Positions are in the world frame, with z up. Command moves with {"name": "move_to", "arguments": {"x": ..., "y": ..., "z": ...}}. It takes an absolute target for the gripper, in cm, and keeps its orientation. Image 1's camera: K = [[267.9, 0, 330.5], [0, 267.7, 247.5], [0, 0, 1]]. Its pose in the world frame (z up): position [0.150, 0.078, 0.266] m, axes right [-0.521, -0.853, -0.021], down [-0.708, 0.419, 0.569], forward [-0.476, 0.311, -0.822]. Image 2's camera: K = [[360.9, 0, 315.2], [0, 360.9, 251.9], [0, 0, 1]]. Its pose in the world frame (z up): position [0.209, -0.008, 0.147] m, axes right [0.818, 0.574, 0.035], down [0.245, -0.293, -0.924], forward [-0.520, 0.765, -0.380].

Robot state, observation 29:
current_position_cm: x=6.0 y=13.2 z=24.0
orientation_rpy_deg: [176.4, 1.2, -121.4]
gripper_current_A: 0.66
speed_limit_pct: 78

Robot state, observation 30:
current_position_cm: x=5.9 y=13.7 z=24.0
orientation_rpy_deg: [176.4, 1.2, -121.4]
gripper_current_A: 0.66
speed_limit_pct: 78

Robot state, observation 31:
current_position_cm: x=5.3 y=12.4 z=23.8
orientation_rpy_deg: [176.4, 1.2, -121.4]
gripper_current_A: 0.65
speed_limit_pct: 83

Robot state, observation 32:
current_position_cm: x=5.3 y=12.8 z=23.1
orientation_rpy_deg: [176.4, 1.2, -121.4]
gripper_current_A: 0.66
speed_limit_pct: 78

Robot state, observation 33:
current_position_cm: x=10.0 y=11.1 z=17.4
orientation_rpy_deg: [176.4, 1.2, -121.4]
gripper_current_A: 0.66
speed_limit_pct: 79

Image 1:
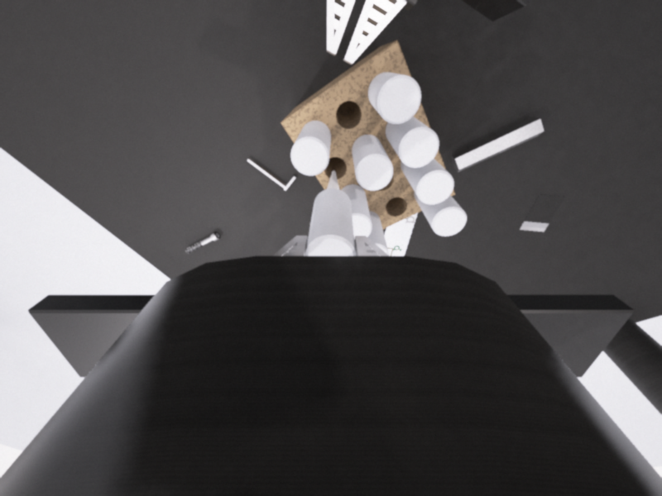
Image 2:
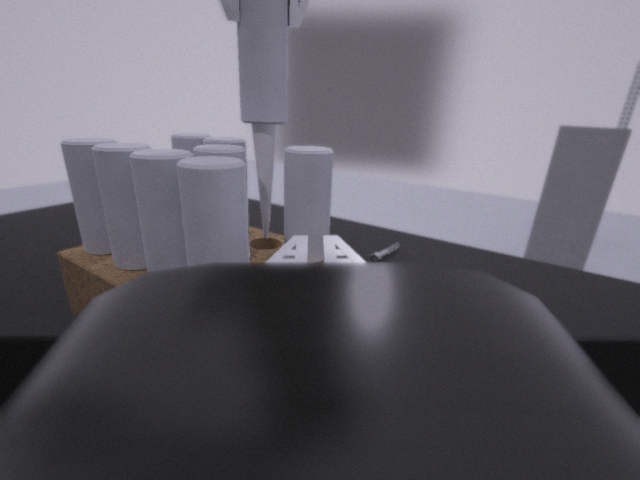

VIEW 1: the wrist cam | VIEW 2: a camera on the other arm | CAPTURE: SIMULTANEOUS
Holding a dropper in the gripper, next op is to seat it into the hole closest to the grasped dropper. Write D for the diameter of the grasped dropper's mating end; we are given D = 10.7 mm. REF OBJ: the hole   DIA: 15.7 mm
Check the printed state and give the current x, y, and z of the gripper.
x=10.0 y=11.1 z=17.4

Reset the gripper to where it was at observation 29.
{"name": "move_to", "arguments": {"x": 6.0, "y": 13.2, "z": 24.0}}
